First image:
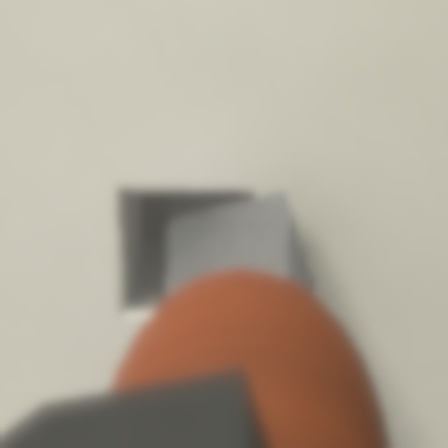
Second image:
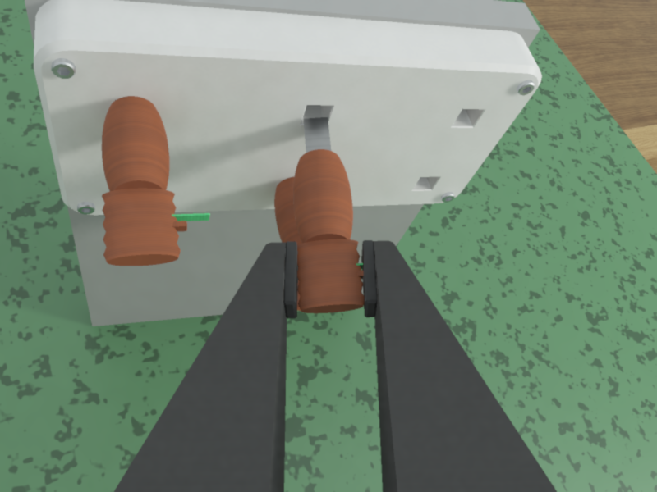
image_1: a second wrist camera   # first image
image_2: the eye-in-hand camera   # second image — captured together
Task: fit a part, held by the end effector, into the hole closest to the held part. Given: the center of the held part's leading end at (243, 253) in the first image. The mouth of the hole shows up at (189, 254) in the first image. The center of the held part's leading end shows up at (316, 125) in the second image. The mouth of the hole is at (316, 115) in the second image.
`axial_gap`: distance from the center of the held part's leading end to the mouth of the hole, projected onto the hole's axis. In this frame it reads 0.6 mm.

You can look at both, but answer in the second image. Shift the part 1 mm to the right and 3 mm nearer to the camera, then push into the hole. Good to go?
No. Tilt the part's rear end 8° to the right, pivoting on its tip. Twist it 16° clockwise, as seen from its rear end. Then make that move, and guide it straight in.
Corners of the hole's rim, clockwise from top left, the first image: (122, 190), (254, 193), (254, 316), (125, 313)
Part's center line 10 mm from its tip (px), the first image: (244, 352)
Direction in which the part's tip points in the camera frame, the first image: [-0.09, -0.53, 0.84]
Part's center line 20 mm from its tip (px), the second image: (322, 193)
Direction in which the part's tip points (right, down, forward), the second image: [-0.08, -0.87, 0.48]
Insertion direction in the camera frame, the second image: [-0.21, -0.85, 0.48]
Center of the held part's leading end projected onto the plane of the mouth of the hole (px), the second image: (315, 123)
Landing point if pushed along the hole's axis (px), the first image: (244, 249)
